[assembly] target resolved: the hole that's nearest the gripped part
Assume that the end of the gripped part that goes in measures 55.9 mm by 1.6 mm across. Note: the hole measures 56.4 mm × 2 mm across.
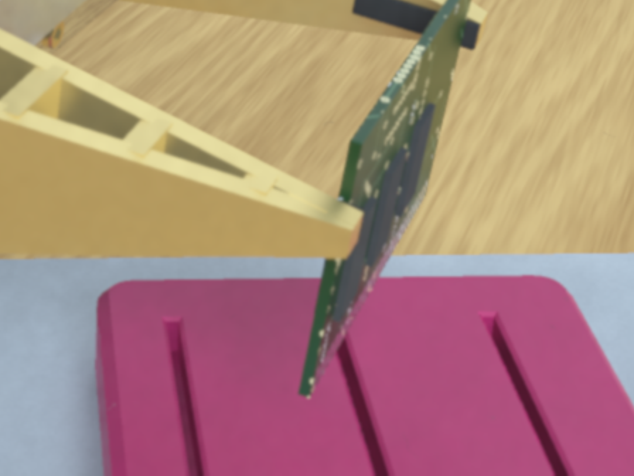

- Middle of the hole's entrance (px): (363, 411)
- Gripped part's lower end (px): (367, 286)
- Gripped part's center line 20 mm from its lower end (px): (393, 168)
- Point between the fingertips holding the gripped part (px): (425, 121)
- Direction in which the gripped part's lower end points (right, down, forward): [-0.18, 0.84, 0.50]
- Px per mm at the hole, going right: 6.8
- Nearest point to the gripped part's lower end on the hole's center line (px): (376, 283)
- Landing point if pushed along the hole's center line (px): (355, 415)

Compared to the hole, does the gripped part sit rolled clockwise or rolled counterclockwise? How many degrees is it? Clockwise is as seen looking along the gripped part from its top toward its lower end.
27° clockwise

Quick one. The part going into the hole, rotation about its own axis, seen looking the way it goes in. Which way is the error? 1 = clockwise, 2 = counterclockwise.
1

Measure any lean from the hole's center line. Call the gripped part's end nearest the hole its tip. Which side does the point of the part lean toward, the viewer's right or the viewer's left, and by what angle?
The viewer's left, 6°

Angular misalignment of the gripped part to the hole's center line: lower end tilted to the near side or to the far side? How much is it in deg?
6° to the far side

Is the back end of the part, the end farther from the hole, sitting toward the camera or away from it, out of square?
Toward the camera

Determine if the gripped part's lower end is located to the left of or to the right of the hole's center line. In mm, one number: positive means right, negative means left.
-1

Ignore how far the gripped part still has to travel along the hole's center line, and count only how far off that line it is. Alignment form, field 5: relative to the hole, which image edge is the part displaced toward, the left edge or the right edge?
Left edge

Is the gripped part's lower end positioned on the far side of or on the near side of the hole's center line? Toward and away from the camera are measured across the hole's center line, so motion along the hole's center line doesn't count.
Near side

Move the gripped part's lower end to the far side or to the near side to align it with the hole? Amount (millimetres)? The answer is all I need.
1 mm to the far side
